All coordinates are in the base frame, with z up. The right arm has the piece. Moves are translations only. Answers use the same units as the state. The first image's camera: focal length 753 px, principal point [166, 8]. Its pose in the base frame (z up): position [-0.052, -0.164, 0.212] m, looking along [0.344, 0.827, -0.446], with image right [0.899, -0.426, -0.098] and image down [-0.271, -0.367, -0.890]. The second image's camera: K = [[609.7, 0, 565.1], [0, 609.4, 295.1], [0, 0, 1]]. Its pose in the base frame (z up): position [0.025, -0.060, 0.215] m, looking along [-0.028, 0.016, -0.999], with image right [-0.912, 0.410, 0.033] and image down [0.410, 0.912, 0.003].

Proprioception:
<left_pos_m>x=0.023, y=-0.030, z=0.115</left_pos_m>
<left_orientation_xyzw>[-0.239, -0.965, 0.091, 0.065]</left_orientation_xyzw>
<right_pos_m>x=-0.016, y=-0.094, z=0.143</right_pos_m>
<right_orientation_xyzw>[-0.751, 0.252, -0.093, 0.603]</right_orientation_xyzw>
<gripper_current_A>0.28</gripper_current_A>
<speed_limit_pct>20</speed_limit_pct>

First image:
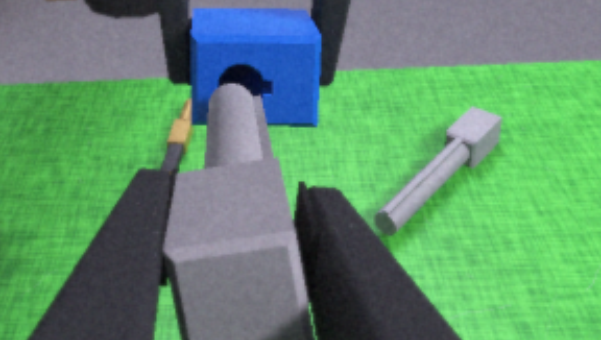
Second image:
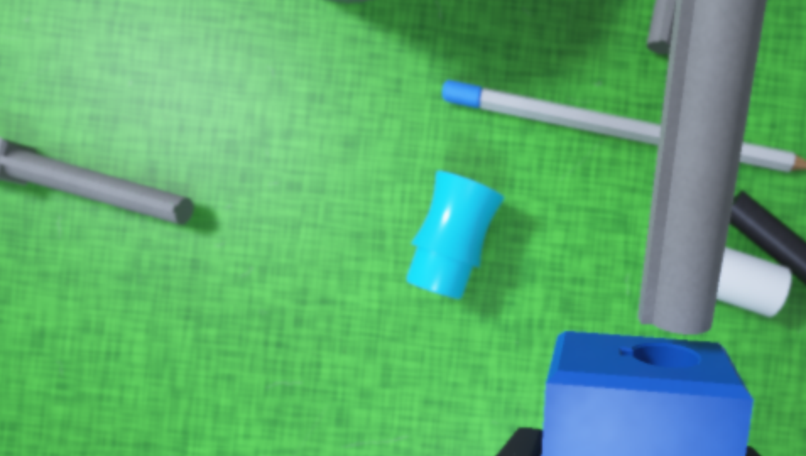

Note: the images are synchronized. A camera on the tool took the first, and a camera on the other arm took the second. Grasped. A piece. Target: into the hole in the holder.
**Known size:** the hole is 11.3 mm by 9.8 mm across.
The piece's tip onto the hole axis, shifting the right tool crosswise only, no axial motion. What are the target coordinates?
x=-0.014, y=-0.094, z=0.145
